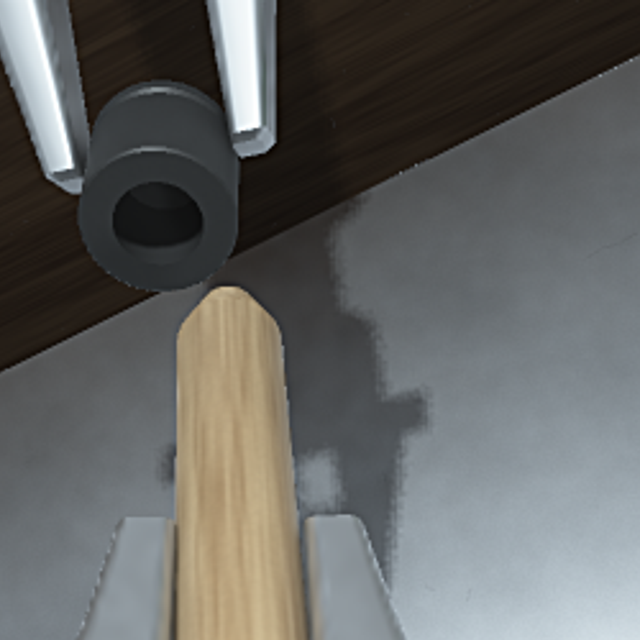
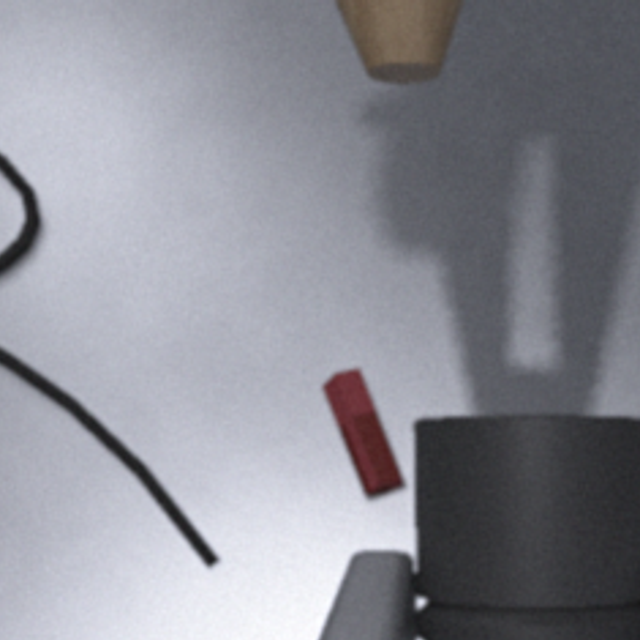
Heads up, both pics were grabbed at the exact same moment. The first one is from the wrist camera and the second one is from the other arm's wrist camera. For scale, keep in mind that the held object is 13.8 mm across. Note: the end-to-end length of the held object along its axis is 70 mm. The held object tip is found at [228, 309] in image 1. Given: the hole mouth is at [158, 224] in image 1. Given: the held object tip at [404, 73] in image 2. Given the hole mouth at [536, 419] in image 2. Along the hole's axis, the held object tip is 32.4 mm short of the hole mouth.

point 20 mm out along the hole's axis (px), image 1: [151, 297]
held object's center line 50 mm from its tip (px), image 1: [238, 570]
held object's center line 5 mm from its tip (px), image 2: [401, 17]
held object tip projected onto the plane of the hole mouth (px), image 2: [409, 418]
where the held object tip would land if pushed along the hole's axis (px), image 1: [230, 186]

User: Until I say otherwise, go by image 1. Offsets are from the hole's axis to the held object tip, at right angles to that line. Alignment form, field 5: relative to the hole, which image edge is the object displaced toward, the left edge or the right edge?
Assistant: Right edge

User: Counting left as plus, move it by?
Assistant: 11 mm

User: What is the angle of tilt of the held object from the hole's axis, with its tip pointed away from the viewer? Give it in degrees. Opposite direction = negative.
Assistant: 2

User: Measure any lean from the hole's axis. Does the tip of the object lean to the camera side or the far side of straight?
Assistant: It leans to the far side, by 2°.

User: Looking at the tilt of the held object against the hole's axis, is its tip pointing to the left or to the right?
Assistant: left

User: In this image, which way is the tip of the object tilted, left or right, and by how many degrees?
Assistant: Left, 2 degrees

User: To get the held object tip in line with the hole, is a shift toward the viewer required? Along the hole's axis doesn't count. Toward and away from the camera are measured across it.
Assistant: no

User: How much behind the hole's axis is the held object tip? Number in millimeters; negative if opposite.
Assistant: -8
